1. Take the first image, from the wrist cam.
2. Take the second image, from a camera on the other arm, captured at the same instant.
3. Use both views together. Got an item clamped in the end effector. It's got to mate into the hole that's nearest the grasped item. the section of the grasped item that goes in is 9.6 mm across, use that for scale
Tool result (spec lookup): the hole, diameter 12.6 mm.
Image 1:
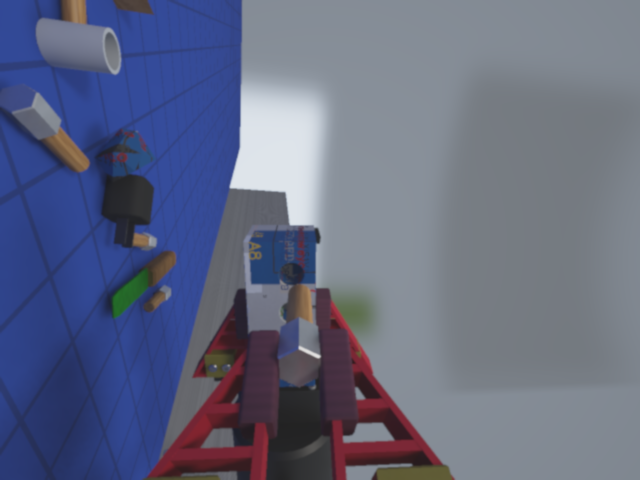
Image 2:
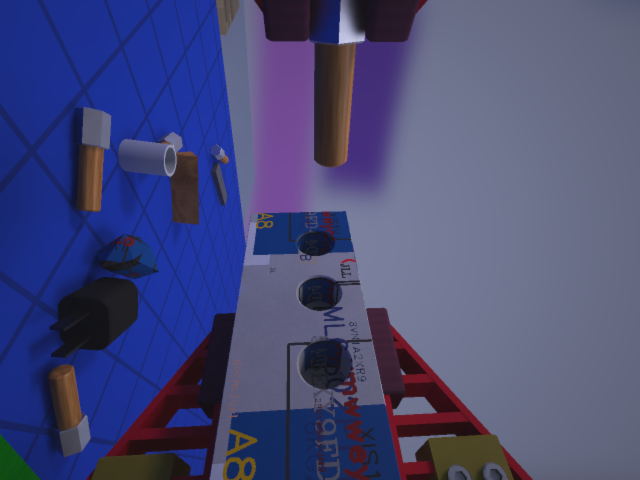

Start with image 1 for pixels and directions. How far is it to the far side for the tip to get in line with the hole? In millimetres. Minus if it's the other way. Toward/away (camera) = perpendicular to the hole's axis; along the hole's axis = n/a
+3.7
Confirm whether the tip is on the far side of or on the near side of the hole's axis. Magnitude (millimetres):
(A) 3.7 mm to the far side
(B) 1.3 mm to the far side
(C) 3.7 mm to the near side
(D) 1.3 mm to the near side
C
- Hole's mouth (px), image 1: (291, 274)
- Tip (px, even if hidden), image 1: (299, 293)
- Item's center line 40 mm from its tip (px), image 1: (299, 352)
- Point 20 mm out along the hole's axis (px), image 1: (290, 292)
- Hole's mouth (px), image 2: (315, 242)
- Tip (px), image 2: (330, 160)
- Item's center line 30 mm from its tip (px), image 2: (335, 42)
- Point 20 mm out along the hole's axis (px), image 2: (315, 192)
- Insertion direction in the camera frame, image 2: [-0.02, 0.75, 0.66]
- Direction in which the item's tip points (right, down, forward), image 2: [-0.02, 0.75, 0.66]
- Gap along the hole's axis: 28.7 mm
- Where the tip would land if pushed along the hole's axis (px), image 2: (327, 235)
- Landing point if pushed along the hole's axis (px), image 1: (299, 268)
